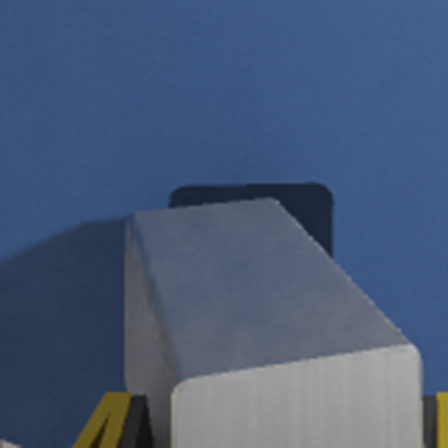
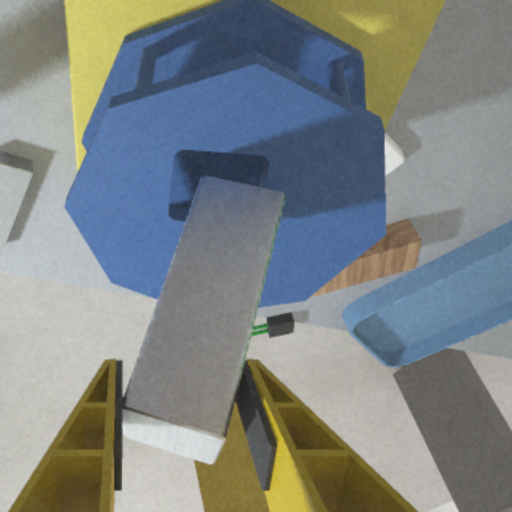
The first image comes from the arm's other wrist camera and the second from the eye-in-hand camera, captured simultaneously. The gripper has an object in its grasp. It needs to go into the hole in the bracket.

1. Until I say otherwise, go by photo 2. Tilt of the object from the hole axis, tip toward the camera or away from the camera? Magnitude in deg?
6.2° toward
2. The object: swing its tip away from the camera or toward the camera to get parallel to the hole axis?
away
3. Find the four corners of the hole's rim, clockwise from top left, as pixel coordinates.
(174, 148), (271, 156), (251, 227), (167, 220)
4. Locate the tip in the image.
(237, 210)
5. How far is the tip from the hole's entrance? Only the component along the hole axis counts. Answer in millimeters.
8 mm
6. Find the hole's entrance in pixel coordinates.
(215, 190)
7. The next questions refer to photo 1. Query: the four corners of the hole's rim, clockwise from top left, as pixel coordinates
(165, 186), (334, 182), (331, 351), (161, 358)
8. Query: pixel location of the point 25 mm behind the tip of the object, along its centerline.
(226, 335)
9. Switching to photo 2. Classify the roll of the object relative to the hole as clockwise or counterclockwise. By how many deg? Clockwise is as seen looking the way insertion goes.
1.0° counterclockwise
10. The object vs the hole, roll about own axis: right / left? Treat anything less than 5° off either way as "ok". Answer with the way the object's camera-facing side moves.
ok
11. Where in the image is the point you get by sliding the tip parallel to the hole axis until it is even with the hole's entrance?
(237, 194)
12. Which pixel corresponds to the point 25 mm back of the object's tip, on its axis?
(218, 275)
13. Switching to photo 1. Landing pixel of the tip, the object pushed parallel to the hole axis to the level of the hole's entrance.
(208, 265)
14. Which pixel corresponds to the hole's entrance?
(249, 269)
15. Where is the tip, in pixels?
(204, 285)
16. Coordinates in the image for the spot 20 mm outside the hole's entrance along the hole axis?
(242, 325)
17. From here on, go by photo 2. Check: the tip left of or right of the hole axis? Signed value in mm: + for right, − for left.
+7
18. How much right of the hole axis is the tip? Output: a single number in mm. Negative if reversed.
+7
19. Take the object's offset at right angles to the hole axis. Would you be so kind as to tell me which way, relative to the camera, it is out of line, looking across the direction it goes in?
Away from the camera
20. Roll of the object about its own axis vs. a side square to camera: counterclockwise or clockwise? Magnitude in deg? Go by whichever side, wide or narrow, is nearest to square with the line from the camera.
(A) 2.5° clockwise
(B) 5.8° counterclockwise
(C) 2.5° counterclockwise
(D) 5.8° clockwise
C
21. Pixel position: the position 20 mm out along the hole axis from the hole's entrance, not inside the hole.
(215, 234)
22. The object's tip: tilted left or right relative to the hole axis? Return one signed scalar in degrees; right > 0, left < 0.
+13.3
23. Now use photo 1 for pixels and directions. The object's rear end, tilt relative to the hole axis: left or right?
right
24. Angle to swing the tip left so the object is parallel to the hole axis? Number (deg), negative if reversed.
-10.9
